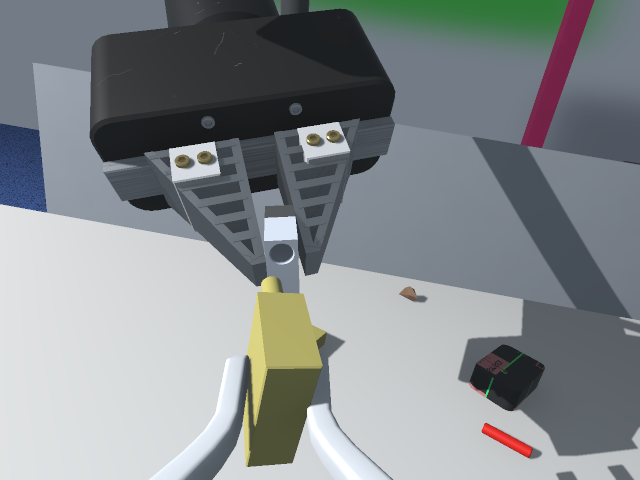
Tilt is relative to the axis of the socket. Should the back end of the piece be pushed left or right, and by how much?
Left, 6°
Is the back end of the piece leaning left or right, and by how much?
Right, 6°
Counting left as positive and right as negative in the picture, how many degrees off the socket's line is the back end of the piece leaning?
-6°
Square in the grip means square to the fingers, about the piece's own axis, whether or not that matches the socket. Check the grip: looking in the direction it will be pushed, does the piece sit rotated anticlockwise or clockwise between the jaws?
It sits rotated clockwise between the jaws.
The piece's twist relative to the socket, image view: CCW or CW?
CW
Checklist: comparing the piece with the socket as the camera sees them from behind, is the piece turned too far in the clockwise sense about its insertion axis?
Yes
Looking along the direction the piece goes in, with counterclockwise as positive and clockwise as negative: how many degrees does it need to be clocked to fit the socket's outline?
12°
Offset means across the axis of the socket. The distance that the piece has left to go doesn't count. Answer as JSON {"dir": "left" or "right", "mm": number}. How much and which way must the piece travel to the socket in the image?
{"dir": "right", "mm": 6.0}
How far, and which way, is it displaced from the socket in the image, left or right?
6.0 mm left
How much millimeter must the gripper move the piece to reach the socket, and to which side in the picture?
6.0 mm to the right
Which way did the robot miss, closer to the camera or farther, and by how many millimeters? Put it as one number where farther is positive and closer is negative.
+4.2 mm
